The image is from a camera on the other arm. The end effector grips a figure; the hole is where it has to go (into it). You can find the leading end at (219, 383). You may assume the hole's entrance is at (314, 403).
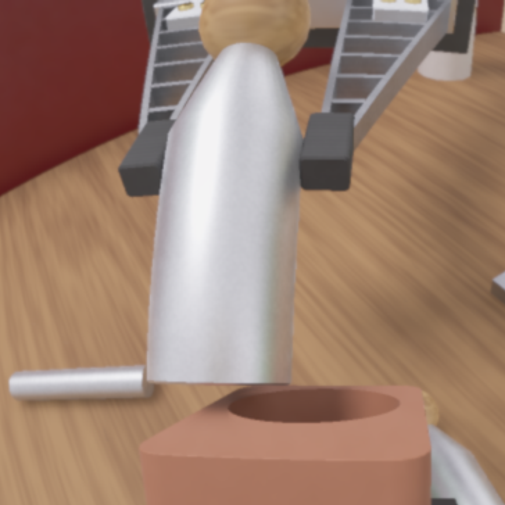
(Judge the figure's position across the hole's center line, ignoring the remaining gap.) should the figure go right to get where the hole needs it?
yes
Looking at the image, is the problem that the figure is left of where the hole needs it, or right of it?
It's left of it.
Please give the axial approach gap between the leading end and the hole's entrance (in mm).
3.7
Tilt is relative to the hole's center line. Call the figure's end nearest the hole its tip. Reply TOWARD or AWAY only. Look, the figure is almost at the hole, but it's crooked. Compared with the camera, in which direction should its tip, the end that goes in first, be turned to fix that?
AWAY
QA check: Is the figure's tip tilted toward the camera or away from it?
The tip is tilted 7° toward the camera.
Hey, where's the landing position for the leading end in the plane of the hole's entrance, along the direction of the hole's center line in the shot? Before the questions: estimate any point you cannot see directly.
(220, 402)
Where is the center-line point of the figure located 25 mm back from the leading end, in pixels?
(225, 253)
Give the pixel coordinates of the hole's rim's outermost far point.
(306, 389)
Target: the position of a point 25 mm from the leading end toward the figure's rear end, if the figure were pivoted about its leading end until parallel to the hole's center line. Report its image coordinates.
(215, 250)
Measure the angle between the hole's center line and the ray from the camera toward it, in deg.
79
